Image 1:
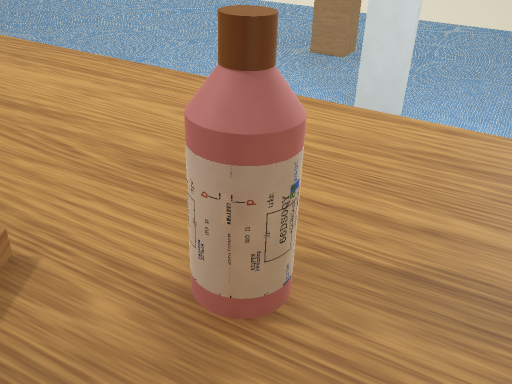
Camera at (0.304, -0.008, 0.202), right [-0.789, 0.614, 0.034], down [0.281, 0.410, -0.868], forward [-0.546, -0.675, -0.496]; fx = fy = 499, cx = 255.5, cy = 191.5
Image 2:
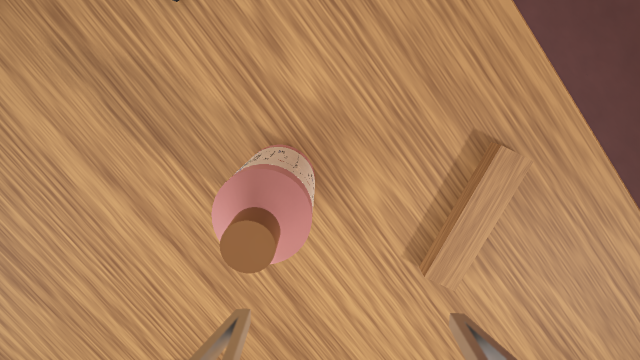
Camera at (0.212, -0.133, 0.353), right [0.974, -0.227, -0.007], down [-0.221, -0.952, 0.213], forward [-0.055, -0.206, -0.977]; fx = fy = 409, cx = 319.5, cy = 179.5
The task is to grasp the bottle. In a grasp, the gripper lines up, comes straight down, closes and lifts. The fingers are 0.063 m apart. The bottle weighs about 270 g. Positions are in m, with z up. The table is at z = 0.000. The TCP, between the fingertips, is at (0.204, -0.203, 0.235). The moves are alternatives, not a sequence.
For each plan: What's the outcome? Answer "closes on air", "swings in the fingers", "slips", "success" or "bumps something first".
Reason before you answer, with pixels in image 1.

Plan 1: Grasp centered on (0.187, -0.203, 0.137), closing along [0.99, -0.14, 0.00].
Open fingertips: (121, 76) and (250, 60)
Their height above the table: 0.137 m
Way in: a finger hits the bottle at (262, 11).
Answer: bumps something first

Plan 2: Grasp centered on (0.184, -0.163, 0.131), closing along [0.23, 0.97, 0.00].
Open fingertips: (220, 82) and (282, 133)
Their height above the table: 0.131 m
Way in: a finger hits the bottle at (221, 75).
Answer: bumps something first

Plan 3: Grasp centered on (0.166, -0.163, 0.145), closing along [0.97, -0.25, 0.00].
Open fingertips: (210, 73) and (345, 60)
Their height above the table: 0.145 m
Way in: clear.
Between the pads: nothing. They close 0.020 m to the side of it.
Answer: closes on air

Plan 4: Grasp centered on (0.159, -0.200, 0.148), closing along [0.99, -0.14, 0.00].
Open fingertips: (181, 44) and (299, 32)
Their height above the table: 0.148 m
Way in: clear.
The fingers overlap it by 0.013 m from their tips.
Width at the pads: 0.027 m
Once gripped, the pads press on it head-on.
Weight: about 270 g
Center of mass: (243, 189), 0.001 m horizontally from the middle of where it's gripped
The pads can hold that.
Answer: success

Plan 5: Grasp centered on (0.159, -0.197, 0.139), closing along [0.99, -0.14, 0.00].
Open fingertips: (186, 65) and (301, 52)
Their height above the table: 0.139 m
Way in: clear.
The fingers overlap it by 0.022 m from their tips.
Width at the pads: 0.027 m
Once gripped, the pads press on it head-on.
Weight: about 270 g
Center of mass: (243, 189), 0.002 m horizontally from the middle of where it's gripped
The pads can hold that.
Answer: success
